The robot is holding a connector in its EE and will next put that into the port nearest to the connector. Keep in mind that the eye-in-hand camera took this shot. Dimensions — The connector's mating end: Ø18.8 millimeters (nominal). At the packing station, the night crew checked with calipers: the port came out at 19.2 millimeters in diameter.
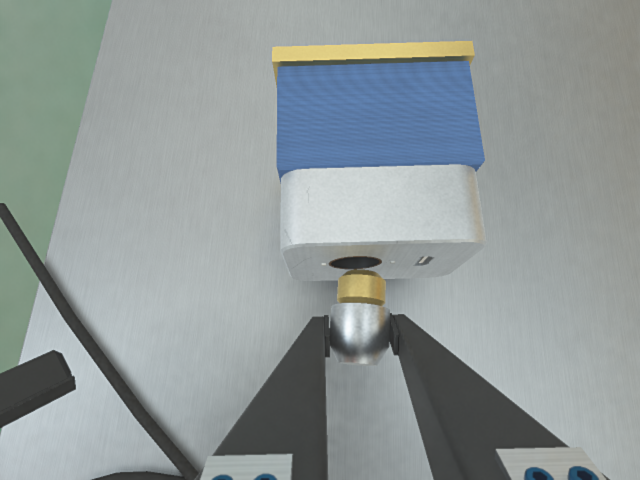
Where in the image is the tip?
[362, 274]
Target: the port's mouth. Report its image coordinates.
[355, 263]
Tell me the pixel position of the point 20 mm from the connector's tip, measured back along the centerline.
[359, 324]
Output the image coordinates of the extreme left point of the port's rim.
[331, 264]
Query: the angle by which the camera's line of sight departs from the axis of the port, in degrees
75.9
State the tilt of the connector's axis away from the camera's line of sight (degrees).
74.8
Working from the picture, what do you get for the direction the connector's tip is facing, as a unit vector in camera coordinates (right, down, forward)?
[0.08, -0.94, 0.33]
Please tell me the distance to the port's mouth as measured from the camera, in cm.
16.2 cm
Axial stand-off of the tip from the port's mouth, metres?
0.0037 m
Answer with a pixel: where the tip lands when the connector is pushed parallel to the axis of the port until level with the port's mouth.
[361, 265]
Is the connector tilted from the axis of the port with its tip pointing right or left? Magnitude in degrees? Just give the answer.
5.9° right
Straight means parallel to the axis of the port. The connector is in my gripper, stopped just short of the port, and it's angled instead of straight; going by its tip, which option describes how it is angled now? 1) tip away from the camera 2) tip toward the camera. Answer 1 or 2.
1
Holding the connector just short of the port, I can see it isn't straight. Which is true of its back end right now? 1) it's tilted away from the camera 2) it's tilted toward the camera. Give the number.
2
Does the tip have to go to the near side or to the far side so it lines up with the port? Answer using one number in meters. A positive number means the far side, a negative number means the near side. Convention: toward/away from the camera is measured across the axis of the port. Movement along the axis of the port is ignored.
-0.0038
